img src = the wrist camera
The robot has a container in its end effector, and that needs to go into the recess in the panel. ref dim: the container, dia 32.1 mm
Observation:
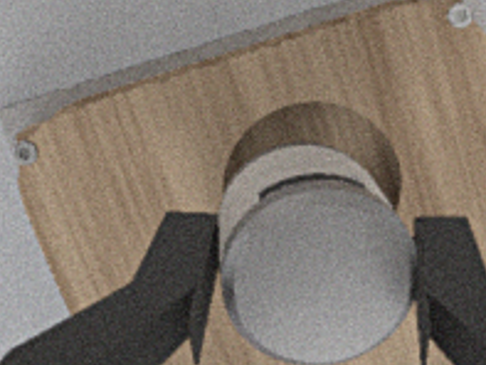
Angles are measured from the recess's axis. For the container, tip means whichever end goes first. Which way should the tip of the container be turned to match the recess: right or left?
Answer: Right

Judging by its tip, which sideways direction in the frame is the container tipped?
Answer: Left

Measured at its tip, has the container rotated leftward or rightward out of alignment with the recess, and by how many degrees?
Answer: Leftward, 3.0°

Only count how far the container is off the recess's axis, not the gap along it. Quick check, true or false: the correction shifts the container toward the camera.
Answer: True

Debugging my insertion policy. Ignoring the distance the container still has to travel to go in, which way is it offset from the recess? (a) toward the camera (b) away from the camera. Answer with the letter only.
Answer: b

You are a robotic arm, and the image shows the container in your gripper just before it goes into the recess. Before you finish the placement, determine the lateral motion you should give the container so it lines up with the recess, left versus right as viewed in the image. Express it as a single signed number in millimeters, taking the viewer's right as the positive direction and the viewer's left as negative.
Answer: +4 mm

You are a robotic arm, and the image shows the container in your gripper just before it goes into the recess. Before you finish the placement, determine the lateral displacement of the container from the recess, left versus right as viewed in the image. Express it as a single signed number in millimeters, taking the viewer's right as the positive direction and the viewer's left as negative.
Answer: -4 mm
